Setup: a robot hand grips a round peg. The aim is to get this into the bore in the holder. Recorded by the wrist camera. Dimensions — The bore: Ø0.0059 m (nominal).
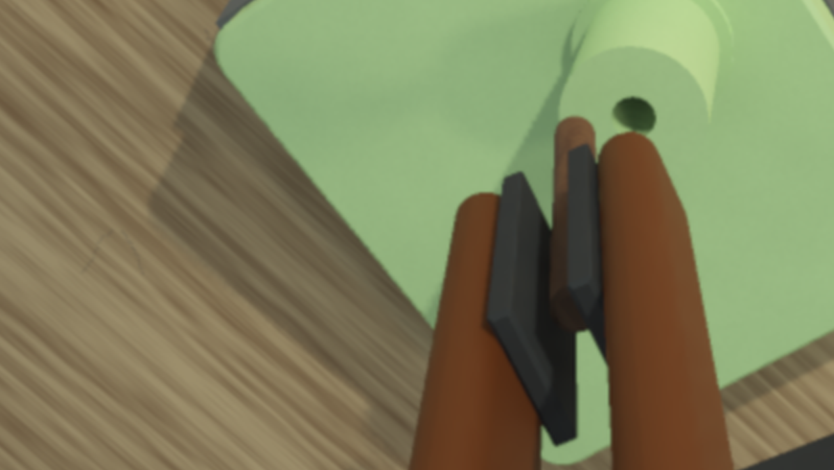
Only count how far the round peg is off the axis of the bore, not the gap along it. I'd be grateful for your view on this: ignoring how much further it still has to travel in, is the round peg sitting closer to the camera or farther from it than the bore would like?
farther
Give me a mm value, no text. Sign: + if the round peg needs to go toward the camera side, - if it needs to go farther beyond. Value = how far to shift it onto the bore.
2.4
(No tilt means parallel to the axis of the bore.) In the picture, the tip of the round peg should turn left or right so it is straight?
right
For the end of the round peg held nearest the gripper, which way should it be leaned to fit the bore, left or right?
left
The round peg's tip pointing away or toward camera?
away
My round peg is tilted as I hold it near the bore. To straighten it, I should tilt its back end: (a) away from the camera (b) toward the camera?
a
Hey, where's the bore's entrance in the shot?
(633, 117)
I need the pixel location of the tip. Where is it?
(575, 133)
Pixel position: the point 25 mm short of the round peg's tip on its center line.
(575, 206)
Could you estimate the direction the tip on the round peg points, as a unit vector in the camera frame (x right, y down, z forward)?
[-0.06, -0.40, 0.92]
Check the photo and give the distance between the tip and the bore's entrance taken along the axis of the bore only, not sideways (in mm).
5.2
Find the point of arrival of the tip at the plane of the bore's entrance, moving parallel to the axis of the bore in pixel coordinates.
(580, 117)
